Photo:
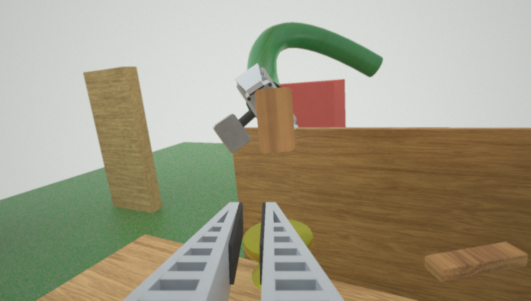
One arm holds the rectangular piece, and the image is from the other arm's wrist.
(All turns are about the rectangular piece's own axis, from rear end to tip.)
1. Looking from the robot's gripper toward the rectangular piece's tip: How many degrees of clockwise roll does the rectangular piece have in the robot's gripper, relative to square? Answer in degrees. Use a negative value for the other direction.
-28.8

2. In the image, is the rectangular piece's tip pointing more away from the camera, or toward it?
toward

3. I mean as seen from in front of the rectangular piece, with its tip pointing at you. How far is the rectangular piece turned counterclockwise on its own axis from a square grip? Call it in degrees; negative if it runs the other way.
-28.8

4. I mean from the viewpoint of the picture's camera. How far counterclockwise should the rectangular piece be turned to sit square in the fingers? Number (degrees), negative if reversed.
28.8

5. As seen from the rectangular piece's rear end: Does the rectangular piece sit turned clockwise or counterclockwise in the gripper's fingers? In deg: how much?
counterclockwise, 28.8°
